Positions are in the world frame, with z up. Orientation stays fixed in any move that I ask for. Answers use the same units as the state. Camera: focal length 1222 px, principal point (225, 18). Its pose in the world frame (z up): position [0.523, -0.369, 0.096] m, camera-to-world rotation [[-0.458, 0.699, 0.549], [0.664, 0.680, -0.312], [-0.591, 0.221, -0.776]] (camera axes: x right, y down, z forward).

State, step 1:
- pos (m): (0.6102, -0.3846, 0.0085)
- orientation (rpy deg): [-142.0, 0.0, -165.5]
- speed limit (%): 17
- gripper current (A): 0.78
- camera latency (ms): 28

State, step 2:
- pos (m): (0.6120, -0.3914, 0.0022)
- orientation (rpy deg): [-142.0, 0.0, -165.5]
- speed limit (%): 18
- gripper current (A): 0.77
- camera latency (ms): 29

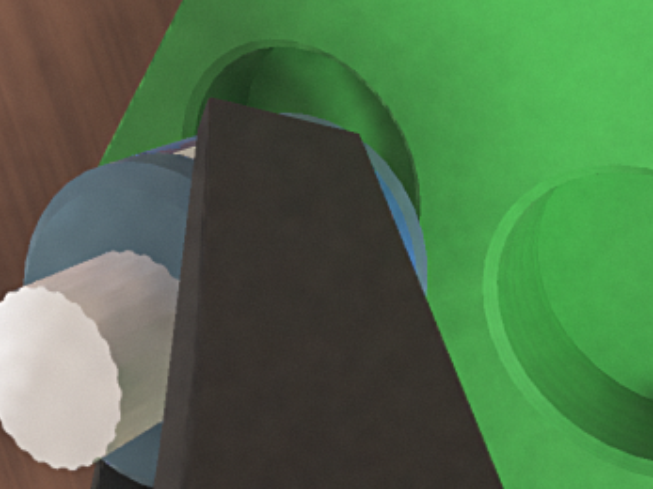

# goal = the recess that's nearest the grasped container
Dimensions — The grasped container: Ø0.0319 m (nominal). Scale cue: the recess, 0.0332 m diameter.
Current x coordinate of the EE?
0.6120

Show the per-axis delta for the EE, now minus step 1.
(0.0018, -0.0068, -0.0063)

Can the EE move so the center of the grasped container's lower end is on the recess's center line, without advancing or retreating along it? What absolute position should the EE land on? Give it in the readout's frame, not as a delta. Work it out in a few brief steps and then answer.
Now at (0.6120, -0.3914, 0.0022)
Move by (0.0027, -0.0089, 0.0000)
x: 0.6120 + 0.0027 = 0.6147
y: -0.3914 - 0.0089 = -0.4003
z: 0.0022 + 0.0000 = 0.0022
Answer: (0.6147, -0.4003, 0.0022)
